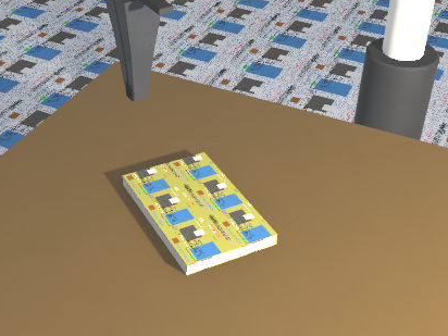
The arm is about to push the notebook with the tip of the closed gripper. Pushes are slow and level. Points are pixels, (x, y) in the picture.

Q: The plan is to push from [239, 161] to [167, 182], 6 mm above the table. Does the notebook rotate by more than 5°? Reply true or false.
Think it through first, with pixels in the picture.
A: In the picture, it goes mostly left.
The center of mass is at [196, 208].
The push's line passes above the center of mass.
Pushing left, above the center of mass, turns it counterclockwise.
Answer: true
